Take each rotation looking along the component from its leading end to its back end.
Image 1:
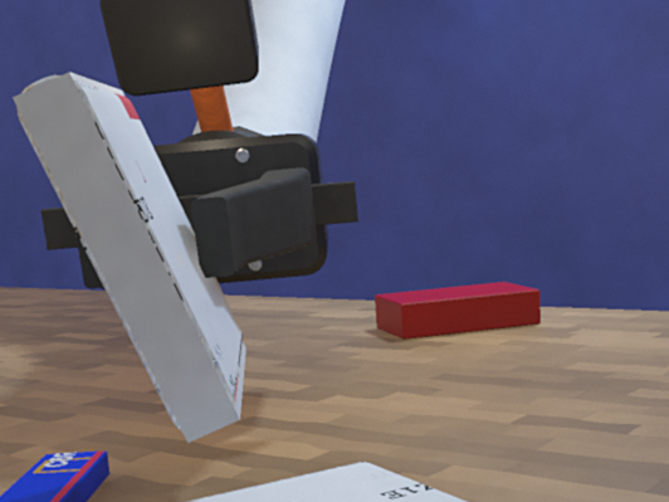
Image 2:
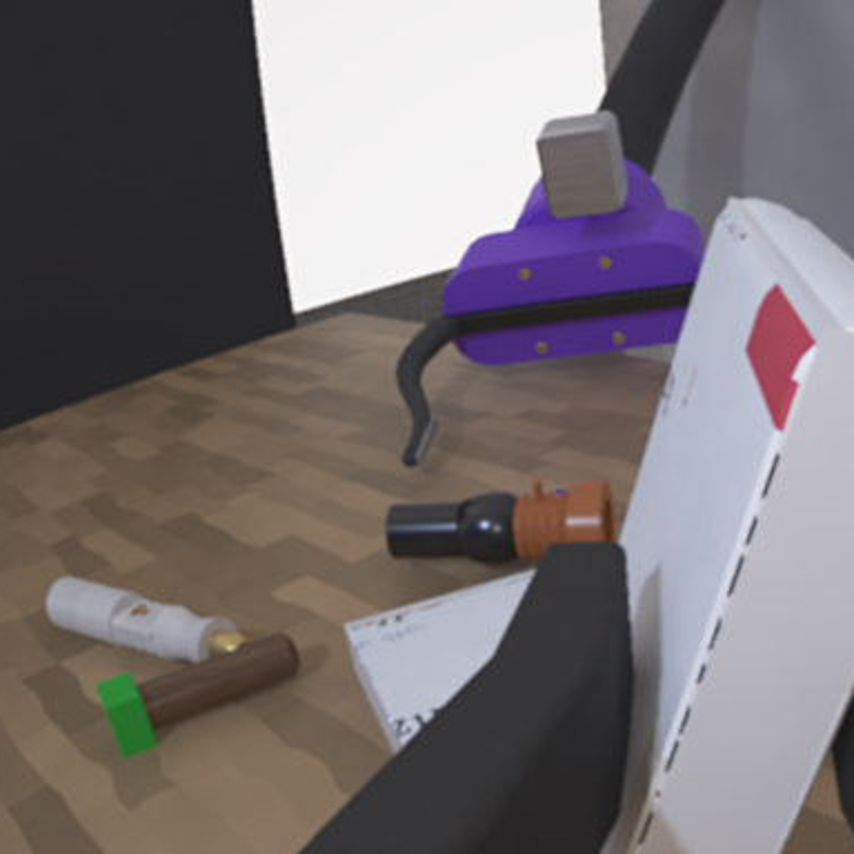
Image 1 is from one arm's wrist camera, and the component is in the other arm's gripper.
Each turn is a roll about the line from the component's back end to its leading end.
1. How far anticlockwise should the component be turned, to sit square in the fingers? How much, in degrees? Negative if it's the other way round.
-19
